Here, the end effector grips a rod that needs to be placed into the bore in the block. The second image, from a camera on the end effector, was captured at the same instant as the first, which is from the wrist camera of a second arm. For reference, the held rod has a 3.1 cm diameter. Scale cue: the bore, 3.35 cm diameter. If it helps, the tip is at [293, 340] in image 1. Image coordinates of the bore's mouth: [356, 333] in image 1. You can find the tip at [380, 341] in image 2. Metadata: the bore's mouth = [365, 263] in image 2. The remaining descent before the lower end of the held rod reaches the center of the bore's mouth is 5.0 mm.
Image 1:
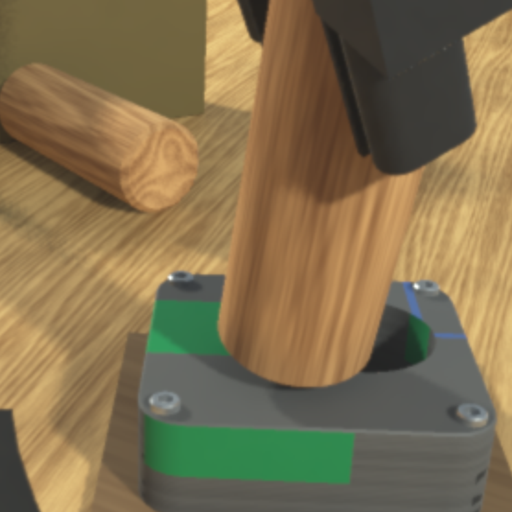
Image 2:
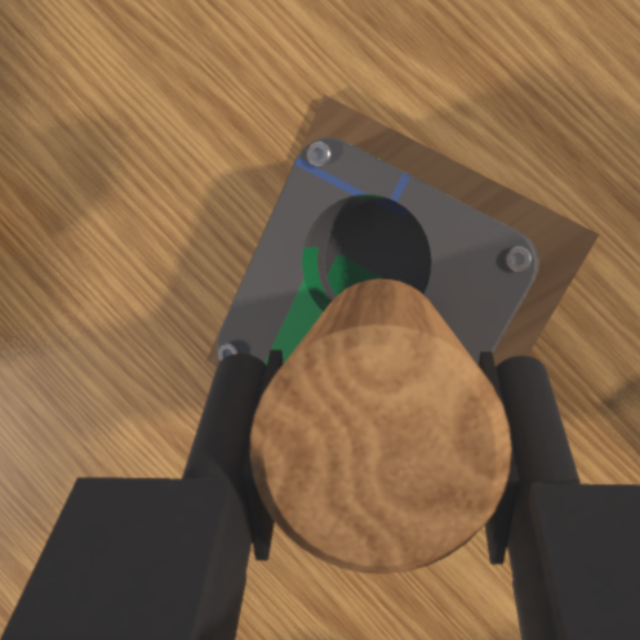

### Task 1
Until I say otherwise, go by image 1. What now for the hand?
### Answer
Tilt the rod's back end 6.9° left and 12.3° away from the camera, pivoting on its tip. Shift the rod 12.9 mm right and 15.0 mm away from the camera. Then push it straight in.
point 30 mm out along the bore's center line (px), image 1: [369, 202]
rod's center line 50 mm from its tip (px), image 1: [341, 123]
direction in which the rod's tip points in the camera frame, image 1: [-0.11, 0.77, 0.63]
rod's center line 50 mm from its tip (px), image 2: [380, 383]
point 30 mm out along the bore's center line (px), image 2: [326, 265]
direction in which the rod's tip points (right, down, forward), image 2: [0.03, -0.19, 0.98]
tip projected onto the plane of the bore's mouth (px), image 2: [385, 339]
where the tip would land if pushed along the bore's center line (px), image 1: [291, 361]
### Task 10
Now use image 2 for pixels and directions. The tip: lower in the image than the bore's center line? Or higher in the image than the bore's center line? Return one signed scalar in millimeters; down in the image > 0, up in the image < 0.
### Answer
19.8
